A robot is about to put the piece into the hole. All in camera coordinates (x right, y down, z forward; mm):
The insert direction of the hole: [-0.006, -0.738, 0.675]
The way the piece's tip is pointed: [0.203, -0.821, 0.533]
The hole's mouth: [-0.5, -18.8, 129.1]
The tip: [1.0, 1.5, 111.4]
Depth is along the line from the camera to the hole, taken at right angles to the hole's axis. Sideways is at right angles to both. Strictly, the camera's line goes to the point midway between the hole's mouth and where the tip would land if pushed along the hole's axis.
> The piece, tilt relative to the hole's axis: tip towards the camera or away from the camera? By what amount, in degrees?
9° towards
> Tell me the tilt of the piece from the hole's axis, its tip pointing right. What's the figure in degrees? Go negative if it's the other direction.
12
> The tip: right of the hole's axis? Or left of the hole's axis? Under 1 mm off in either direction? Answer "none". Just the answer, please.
Right
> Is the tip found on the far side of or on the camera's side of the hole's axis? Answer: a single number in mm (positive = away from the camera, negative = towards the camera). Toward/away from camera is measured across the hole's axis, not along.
0.6
